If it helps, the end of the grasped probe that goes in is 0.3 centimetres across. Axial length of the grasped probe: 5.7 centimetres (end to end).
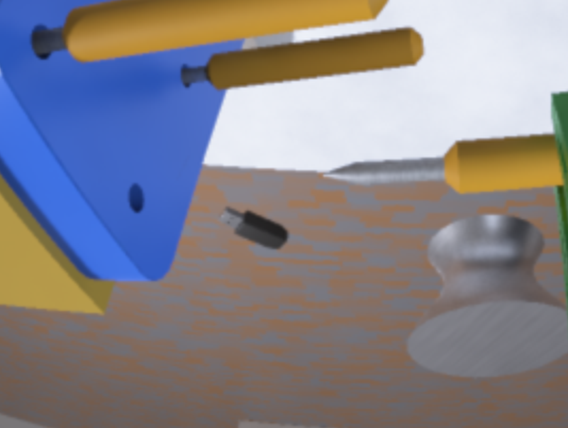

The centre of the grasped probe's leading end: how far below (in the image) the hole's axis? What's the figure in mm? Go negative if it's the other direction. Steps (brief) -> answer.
Tip at (323, 174), hole at (136, 198)
Gap along the axis ≈ 32.7 mm
Pushed straight in, it lands at (116, 188)
Its miss has a component of 10.4 px up in the image
Scale that way ≈ 6.46 px/mm
Offset = 10.4 / 6.46 = 1.6 mm
So: -1.6
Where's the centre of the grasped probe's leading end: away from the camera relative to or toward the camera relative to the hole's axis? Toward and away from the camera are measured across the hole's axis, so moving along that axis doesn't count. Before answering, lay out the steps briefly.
Tip at (323, 174), hole at (136, 198)
Gap along the axis ≈ 32.7 mm
Pushed straight in, it lands at (116, 188)
Its miss has a component of 18.9 px toward the camera
Scale that way ≈ 3.41 px/mm
Offset = 18.9 / 3.41 = 5.5 mm
So: toward
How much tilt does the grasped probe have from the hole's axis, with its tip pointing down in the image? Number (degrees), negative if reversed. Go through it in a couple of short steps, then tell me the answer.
Tip at (323, 174)
30 mm back along its center line: (549, 159)
If it were straight, that would be at (550, 147)
The difference has a component of 11.5 px down in the image
At about 7.63 px/mm, that's 11.5 / 7.63 = 1.5 mm
Its rear end leans asin(1.5 / 30) = 3° that way, so its tip points up in the image
So: -3
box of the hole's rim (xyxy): [128, 183, 144, 213]
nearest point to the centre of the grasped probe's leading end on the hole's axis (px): (334, 185)
